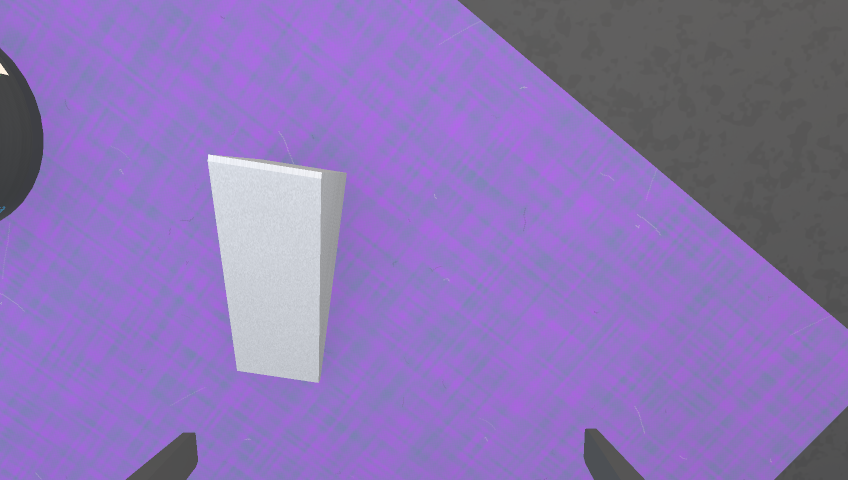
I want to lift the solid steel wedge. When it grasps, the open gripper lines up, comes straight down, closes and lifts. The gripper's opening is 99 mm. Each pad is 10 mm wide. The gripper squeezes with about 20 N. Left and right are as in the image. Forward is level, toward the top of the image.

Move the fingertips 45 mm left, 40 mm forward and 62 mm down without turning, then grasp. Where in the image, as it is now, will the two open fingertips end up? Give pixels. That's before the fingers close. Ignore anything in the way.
(155, 251) and (413, 248)

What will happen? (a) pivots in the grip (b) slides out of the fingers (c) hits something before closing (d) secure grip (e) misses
d

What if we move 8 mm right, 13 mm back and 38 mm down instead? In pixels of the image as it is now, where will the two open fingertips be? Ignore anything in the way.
(278, 413) and (564, 411)

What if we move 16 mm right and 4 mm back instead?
(261, 461) and (646, 457)

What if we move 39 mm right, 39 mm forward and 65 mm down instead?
(376, 253) and (631, 250)
